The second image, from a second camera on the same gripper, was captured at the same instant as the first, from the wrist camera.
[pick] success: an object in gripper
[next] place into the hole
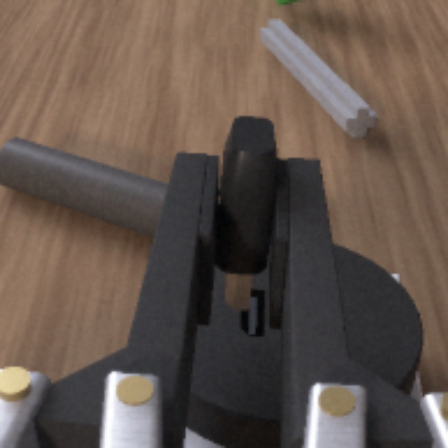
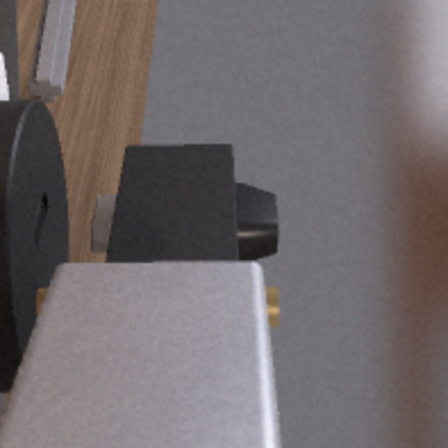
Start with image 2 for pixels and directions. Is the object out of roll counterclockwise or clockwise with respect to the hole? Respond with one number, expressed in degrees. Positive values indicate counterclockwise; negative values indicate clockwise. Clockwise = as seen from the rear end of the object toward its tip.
-0.5

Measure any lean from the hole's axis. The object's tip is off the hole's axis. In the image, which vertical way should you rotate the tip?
Down

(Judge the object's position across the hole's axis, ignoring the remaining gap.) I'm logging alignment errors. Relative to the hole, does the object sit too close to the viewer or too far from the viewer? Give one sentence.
It sits too close to the viewer.

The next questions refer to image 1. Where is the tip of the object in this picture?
(237, 286)

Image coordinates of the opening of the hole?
(252, 312)

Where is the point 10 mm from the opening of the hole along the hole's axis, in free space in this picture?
(255, 273)

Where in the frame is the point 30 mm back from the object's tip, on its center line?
(251, 148)

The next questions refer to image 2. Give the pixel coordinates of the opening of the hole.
(40, 217)

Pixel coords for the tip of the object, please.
(94, 219)

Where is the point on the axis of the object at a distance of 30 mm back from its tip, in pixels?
(260, 223)

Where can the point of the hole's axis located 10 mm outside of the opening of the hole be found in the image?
(92, 216)

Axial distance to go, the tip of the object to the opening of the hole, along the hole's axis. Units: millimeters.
11.5 mm

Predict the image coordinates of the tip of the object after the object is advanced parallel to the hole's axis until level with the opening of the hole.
(33, 220)

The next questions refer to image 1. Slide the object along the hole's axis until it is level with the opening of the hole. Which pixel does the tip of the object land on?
(235, 331)

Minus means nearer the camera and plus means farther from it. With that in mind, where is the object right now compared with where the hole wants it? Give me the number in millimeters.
-5.9 mm
